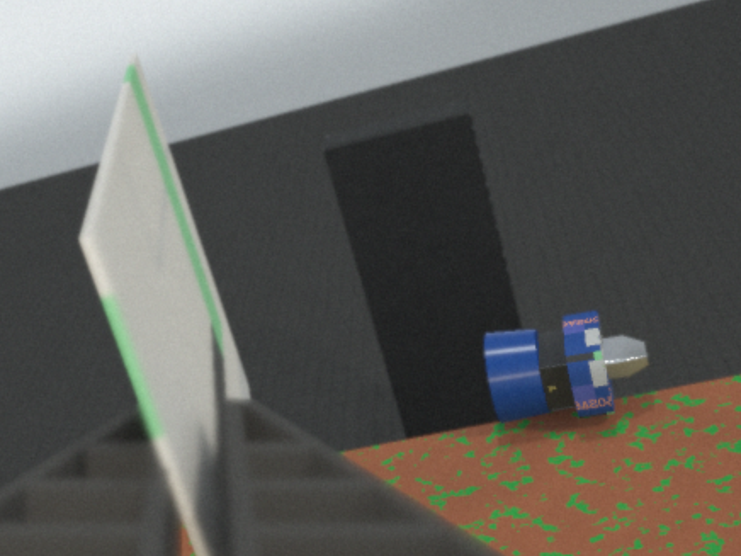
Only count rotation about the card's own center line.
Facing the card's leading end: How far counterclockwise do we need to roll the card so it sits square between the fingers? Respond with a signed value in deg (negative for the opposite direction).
+18
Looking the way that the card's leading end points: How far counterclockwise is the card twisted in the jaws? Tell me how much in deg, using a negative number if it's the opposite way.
+18
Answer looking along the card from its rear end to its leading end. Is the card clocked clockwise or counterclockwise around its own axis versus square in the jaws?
Counterclockwise
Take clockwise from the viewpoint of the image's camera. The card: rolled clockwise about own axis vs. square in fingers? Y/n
No
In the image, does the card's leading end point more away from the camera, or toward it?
Away
